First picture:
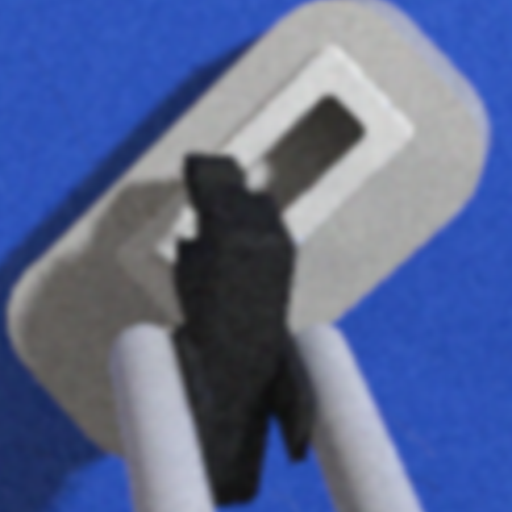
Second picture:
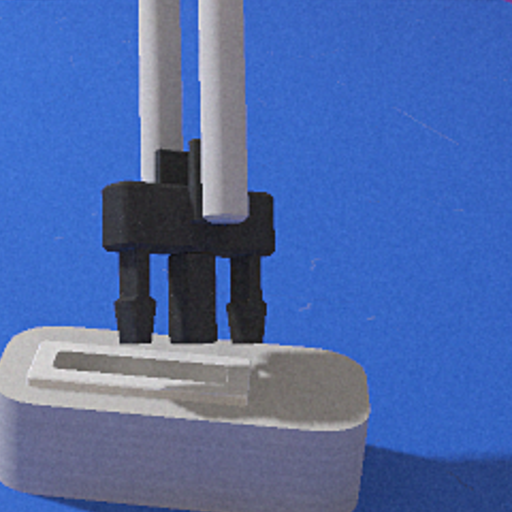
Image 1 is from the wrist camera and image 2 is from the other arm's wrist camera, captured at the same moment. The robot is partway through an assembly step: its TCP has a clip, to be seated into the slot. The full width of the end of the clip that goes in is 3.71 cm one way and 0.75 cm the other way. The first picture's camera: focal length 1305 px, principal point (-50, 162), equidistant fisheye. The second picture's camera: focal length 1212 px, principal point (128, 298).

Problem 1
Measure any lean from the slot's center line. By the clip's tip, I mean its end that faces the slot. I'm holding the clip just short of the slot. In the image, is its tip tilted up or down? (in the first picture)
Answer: Up
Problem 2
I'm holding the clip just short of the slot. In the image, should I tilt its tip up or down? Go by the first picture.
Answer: Down
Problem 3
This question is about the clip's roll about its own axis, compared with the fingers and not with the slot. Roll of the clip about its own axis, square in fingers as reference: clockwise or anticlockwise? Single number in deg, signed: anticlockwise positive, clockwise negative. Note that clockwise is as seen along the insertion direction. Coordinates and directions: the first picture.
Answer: 0.0
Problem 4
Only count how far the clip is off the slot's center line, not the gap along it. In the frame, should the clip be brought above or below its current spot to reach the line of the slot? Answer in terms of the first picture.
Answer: Above
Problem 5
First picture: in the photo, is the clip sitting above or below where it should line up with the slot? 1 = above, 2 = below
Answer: 2
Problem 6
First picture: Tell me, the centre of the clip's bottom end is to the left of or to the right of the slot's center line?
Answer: left
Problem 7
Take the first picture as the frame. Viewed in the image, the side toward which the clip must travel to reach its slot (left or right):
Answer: Right
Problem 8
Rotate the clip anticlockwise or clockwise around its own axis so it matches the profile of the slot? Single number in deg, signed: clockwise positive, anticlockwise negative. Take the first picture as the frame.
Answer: 39.6
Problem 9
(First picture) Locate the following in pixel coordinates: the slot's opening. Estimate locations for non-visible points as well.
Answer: (258, 197)
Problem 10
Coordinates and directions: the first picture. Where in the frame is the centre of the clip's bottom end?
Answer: (198, 257)
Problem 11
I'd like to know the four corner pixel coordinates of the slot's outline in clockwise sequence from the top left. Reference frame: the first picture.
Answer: (151, 257), (329, 87), (371, 132), (189, 300)
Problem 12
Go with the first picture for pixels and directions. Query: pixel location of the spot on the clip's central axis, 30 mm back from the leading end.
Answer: (234, 368)
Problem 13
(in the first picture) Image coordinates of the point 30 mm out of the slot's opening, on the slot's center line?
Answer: (207, 240)
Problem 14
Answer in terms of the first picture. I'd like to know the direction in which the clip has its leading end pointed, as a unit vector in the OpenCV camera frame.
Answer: [0.02, -0.41, 0.91]
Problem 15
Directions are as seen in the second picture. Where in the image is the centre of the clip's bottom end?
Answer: (193, 343)
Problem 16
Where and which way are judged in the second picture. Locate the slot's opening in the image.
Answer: (141, 366)
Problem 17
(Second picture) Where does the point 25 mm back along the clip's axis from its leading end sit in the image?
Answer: (190, 228)
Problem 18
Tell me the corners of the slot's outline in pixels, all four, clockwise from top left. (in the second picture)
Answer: (58, 350), (229, 365), (227, 384), (50, 368)
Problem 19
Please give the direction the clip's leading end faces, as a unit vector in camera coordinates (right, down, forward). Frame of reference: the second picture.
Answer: [0.02, 1.00, -0.07]
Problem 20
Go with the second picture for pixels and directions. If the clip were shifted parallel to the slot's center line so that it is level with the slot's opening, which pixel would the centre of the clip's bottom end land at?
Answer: (191, 370)
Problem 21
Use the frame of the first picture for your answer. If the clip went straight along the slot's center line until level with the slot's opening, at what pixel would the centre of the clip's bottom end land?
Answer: (209, 247)
